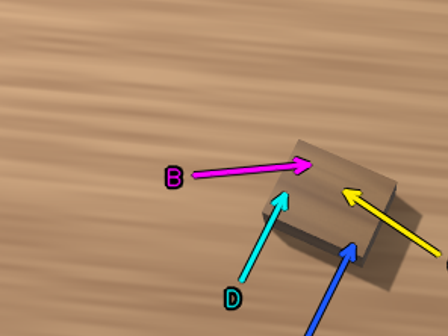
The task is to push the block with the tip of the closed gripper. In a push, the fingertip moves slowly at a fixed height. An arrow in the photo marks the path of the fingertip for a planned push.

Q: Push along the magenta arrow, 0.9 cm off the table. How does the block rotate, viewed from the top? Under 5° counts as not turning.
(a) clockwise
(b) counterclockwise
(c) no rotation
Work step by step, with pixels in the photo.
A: The push goes from (194, 175) to (308, 164).
In the photo, it goes mostly right.
The center of mass is at (330, 203).
The push's line passes above the center of mass.
Pushing right, above the center of mass, turns it clockwise.
Answer: a
